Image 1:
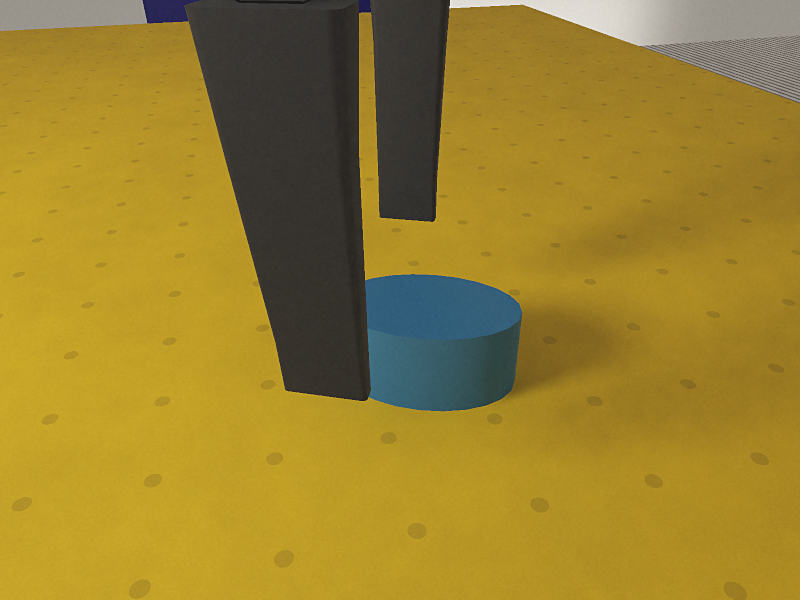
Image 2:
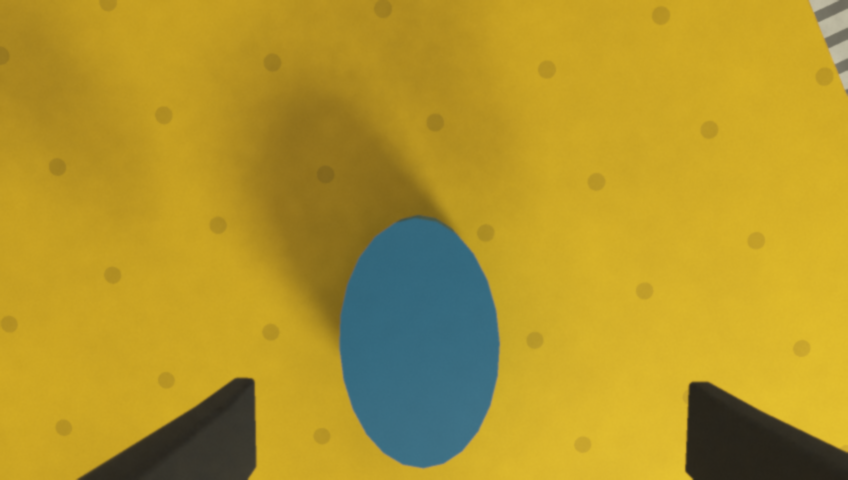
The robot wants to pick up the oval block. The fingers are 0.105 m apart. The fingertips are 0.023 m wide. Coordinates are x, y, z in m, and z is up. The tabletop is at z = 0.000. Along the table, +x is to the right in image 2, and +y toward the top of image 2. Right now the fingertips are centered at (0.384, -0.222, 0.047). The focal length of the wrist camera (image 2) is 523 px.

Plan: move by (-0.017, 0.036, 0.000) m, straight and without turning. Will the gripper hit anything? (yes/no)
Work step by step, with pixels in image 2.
Path of the gripper's tip: (470, 426) to (401, 277)
Height above the table: 0.047 m to 0.047 m
Nothing is in the way.
Answer: no
